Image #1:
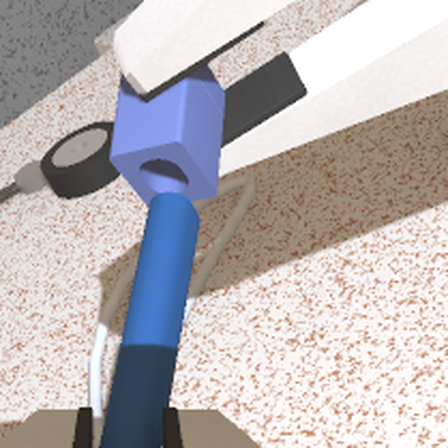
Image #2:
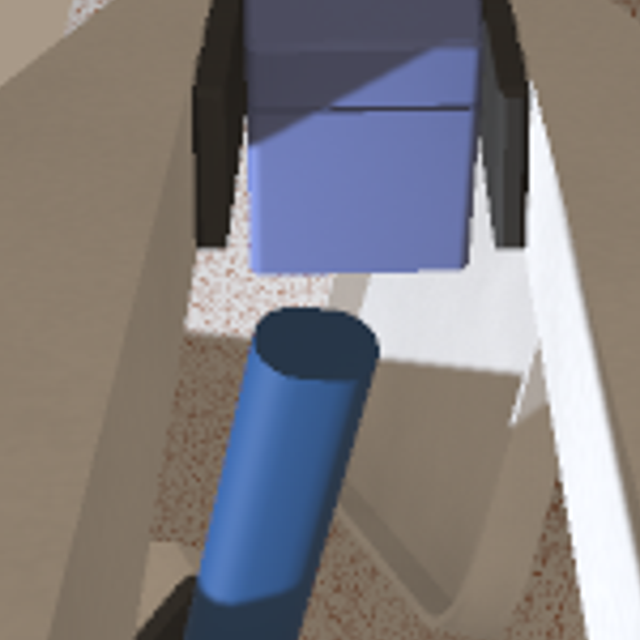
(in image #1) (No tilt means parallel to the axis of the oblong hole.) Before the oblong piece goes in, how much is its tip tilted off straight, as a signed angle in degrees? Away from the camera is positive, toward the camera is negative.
+9°

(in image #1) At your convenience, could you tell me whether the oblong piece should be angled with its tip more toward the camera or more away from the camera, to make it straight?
Toward

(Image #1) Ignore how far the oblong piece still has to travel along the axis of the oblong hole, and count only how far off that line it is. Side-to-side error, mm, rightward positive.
2.6 mm

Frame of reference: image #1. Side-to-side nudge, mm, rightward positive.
-2.6 mm

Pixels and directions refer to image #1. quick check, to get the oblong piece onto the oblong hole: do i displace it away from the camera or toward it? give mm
away from the camera, 5.3 mm

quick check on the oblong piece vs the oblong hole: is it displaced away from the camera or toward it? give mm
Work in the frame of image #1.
toward the camera, 5.3 mm

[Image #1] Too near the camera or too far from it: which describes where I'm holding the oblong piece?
Too near the camera.

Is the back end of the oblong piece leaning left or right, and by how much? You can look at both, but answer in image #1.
Left, 4°

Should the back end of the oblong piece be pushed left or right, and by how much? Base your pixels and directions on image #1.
Right, 4°
